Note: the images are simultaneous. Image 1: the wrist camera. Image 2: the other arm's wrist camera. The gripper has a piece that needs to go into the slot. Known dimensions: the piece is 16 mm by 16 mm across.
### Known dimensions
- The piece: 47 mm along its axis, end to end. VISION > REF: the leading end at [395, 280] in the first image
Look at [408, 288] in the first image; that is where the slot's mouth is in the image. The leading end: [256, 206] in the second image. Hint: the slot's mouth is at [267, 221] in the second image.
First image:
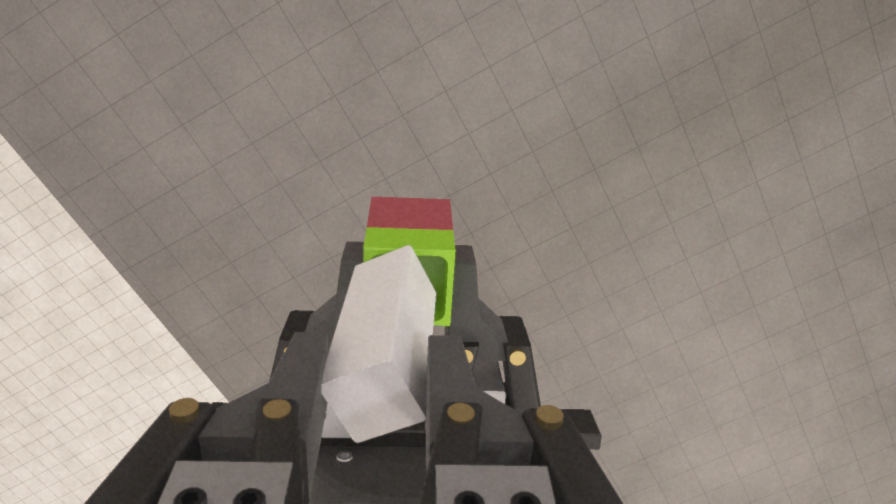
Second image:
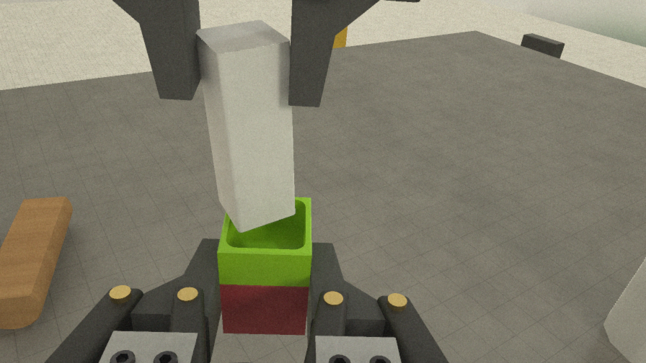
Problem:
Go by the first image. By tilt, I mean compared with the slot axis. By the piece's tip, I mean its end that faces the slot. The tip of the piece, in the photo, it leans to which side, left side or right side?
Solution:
right

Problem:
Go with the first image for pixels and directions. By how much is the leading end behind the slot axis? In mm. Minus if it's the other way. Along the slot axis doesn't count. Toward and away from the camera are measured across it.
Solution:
-3.6

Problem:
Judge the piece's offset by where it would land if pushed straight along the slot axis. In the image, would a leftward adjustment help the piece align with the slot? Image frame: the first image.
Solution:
No

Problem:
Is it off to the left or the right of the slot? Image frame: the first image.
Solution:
left

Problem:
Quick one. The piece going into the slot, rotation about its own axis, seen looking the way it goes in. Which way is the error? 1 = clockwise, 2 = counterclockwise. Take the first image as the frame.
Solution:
2

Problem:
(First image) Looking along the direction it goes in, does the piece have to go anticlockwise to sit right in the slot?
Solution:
No

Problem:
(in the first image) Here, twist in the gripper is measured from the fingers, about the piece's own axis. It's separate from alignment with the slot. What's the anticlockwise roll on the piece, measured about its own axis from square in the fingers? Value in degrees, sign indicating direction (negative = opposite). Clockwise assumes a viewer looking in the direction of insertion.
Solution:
+28
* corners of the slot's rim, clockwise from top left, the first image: [369, 253], [448, 256], [444, 321], [369, 319]
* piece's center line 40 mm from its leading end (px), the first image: [376, 381]
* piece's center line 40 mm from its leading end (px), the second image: [243, 65]
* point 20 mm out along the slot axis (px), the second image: [268, 159]
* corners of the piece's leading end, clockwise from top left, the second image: [218, 198], [271, 182], [296, 214], [239, 233]
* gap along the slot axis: 2.2 mm
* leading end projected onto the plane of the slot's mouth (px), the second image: [256, 212]
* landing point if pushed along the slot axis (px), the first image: [395, 276]
